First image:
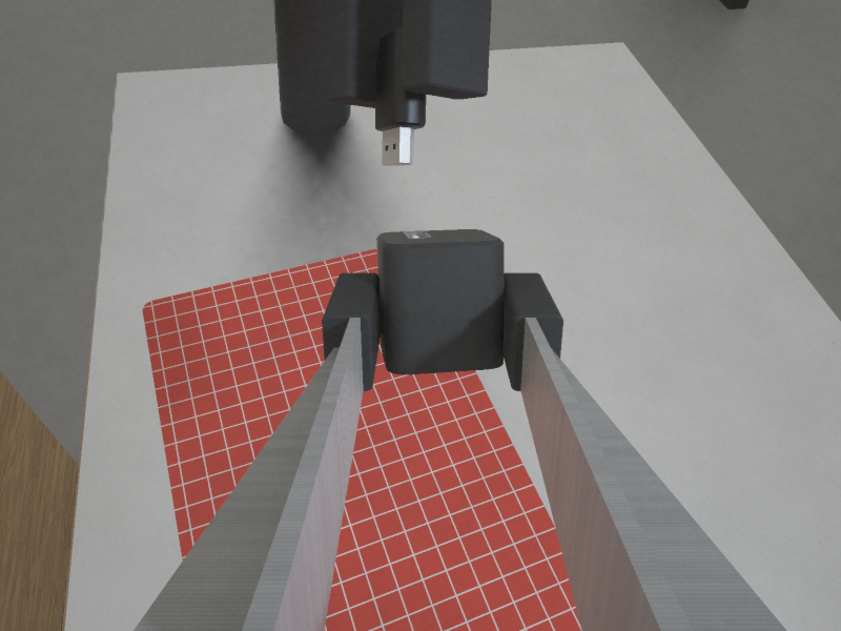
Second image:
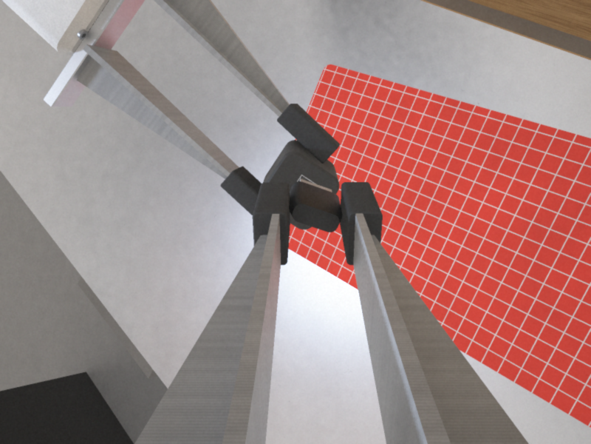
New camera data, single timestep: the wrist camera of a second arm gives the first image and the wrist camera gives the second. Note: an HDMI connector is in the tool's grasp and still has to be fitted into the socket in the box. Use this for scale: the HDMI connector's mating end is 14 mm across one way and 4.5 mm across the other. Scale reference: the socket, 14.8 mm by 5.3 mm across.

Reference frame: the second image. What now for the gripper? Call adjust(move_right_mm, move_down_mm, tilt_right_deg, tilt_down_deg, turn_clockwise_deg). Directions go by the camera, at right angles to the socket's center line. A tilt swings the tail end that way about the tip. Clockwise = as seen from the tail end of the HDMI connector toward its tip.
adjust(-0.7, 5.2, 0, -4, 14)
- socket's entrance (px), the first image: x=417, y=234
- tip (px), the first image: x=398, y=164
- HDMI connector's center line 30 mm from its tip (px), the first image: x=401, y=41
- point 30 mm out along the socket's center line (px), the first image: x=414, y=118
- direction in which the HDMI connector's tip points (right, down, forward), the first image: [-0.03, 0.98, 0.18]
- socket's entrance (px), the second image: x=311, y=188
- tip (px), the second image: x=314, y=188
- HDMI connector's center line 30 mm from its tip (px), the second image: x=315, y=216
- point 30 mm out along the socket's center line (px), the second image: x=312, y=208
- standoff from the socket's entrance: 18.5 mm
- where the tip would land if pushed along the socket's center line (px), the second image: x=313, y=178
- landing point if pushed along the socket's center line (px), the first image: x=400, y=236
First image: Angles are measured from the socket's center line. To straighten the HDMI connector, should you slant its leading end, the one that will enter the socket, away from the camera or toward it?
away
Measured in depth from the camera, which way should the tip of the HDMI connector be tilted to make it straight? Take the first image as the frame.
Away from the camera
